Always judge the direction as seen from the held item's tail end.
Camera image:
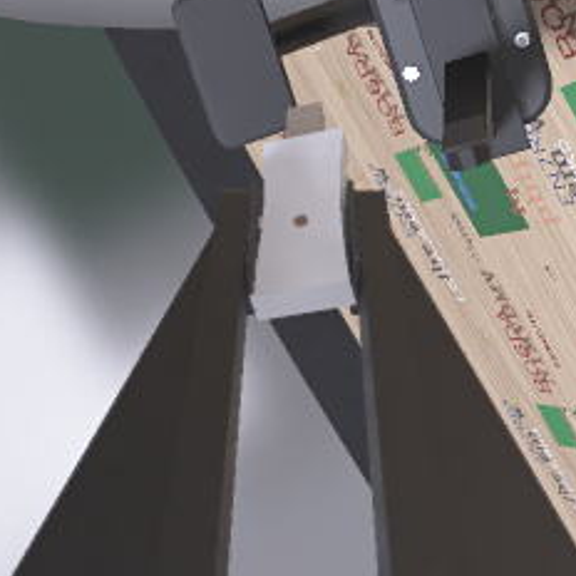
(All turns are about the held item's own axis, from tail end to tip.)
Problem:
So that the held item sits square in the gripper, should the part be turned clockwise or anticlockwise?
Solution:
Clockwise
